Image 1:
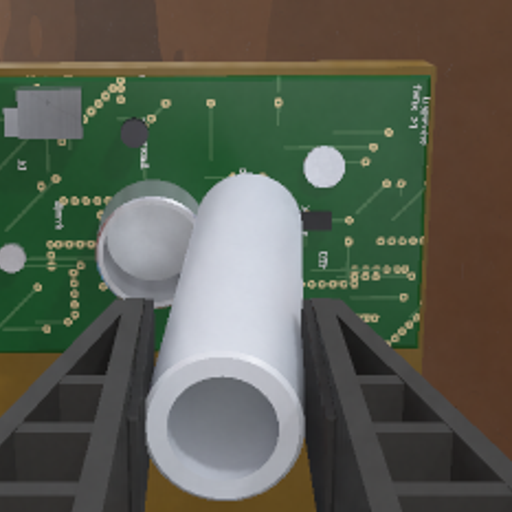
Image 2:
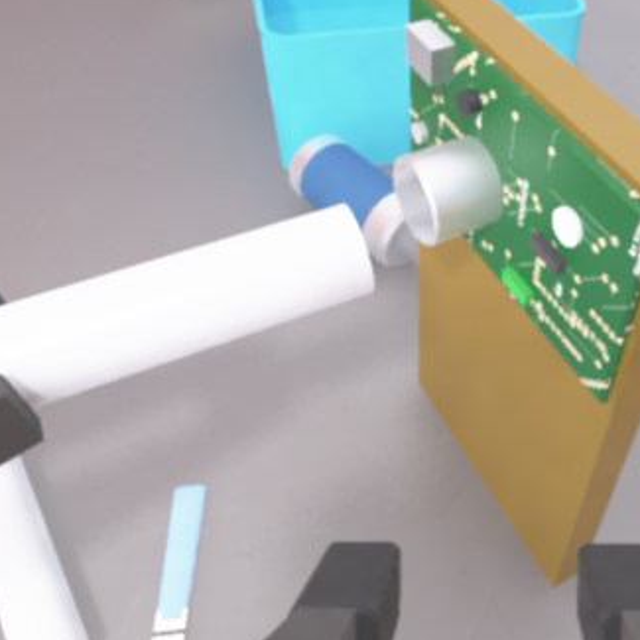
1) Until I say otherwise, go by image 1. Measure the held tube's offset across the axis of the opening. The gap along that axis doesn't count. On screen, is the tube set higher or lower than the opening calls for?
higher

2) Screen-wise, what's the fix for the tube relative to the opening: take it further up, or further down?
Take it further down on the screen.

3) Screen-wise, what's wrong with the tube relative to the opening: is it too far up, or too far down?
It's too far up on the screen.

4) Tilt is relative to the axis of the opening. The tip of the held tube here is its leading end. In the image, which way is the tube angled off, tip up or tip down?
Tip up

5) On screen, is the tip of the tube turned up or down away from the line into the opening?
up

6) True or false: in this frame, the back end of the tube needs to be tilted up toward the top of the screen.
True

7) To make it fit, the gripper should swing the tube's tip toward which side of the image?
Left

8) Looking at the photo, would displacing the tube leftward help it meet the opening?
Yes
